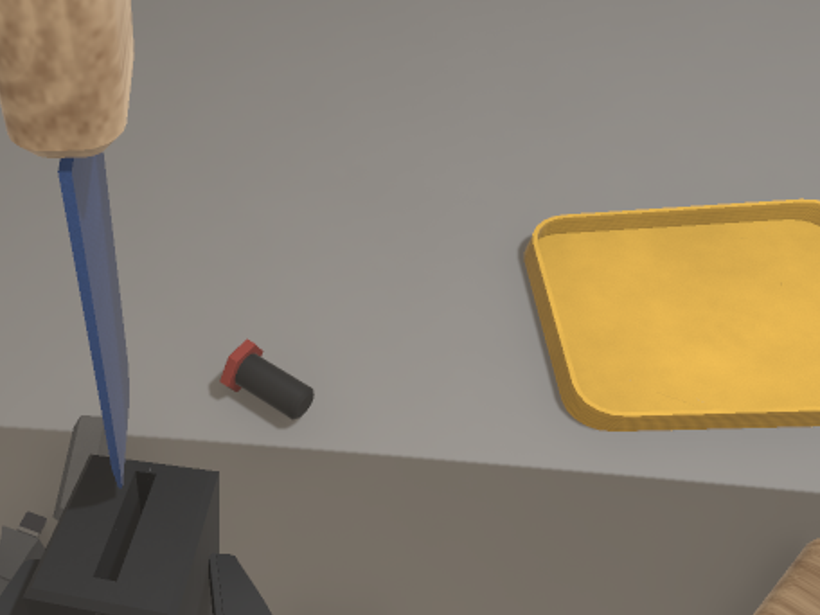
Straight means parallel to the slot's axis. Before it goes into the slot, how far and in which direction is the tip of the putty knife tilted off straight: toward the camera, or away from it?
11° away from the camera

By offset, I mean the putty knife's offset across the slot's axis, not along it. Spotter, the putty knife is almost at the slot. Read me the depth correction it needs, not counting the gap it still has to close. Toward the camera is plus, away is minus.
+16.1 mm

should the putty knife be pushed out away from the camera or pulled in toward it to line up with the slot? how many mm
pulled in toward the camera, 16.1 mm

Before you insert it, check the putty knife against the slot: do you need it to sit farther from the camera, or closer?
Closer

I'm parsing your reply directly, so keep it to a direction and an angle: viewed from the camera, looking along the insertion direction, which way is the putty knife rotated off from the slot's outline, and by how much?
counterclockwise 12°

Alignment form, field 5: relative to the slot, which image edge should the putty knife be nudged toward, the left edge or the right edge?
Left edge
